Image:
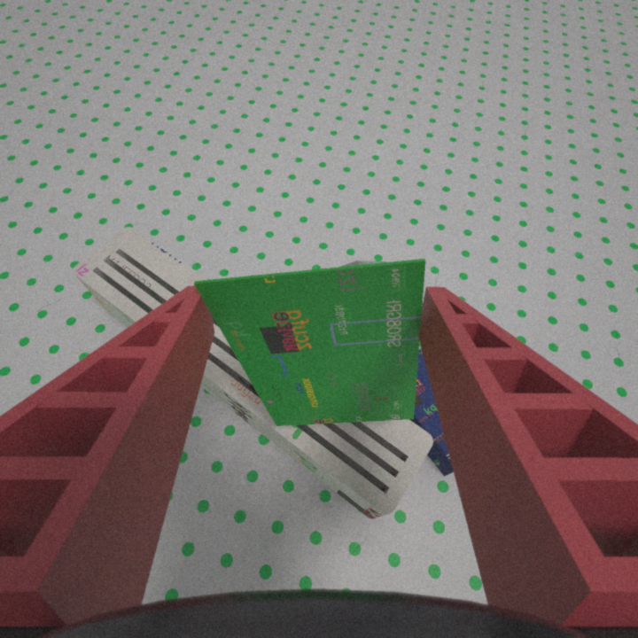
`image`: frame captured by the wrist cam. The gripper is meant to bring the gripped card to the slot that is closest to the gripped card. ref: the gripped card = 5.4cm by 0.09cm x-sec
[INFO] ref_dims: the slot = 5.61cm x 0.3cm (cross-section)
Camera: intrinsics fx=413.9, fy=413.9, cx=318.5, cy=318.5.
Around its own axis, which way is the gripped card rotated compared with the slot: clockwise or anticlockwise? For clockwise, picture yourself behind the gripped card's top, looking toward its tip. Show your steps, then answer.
Across its tip, its midline runs from (280, 425) to (409, 418)
Matched to the slot, that would run from (293, 390) to (401, 458)
So it's rolled about 36° anticlockwise
Final answer: Anticlockwise
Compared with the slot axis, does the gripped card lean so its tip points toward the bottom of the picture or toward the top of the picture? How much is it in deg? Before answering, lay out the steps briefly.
Tip at (343, 421)
50 mm back along its center line: (326, 354)
If it were straight, that would be at (357, 377)
The difference has a component of 24.7 px toward the top of the picture
At about 3.19 px/mm, that's 24.7 / 3.19 = 7.7 mm
Its top leans asin(7.7 / 50) = 9° that way, so its tip points toward the bottom of the picture
Final answer: 9° down
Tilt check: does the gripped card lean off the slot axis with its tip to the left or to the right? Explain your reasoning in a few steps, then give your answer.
Tip at (343, 421)
50 mm back along its center line: (326, 354)
If it were straight, that would be at (357, 377)
The difference has a component of 30.0 px to the left
At about 3.41 px/mm, that's 30.0 / 3.41 = 8.8 mm
Its top leans asin(8.8 / 50) = 10° that way, so its tip points to the right
Final answer: Right
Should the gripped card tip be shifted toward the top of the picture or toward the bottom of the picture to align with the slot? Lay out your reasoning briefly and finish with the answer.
Tip at (343, 421), slot at (341, 433)
Gap along the axis ≈ 15.5 mm
Pushed straight in, it lands at (340, 431)
Its miss has a component of 2.1 px toward the top of the picture
Scale that way ≈ 2.37 px/mm
Offset = 2.1 / 2.37 = 0.9 mm
Final answer: Down
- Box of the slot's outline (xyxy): [287, 392, 399, 477]
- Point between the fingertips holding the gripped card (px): (316, 310)
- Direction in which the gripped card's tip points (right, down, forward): [0.15, 0.60, 0.79]
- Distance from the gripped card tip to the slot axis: 0.9 mm
